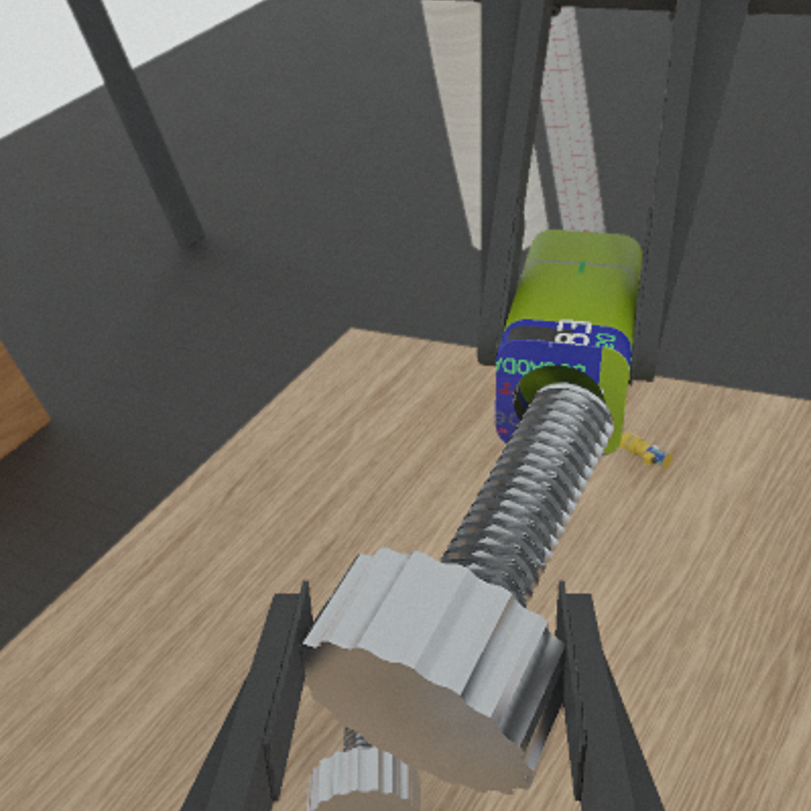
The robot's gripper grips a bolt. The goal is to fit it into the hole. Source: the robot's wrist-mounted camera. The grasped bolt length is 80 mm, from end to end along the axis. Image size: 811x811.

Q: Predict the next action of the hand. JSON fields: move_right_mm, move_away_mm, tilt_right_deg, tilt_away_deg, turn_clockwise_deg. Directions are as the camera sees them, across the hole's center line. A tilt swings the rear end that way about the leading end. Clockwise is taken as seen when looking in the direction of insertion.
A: {"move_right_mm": -3.8, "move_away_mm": 1.8, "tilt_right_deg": 14, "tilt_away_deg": -13, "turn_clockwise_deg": 0}
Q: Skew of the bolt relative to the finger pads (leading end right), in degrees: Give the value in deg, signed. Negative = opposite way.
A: 25
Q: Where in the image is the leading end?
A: (574, 413)
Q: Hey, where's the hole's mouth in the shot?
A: (558, 404)
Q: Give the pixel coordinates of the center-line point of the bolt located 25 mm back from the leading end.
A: (530, 495)
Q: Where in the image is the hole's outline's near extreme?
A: (565, 365)
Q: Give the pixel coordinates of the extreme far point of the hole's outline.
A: (552, 439)
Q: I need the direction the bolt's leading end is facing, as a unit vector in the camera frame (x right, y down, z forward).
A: [0.42, -0.72, 0.55]
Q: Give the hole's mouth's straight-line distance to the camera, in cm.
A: 21.5 cm
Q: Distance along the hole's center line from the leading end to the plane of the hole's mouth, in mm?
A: 4.8 mm
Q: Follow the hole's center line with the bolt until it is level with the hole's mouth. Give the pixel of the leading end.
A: (576, 400)
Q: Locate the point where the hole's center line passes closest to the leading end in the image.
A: (556, 416)
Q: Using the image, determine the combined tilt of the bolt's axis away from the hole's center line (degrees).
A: 19
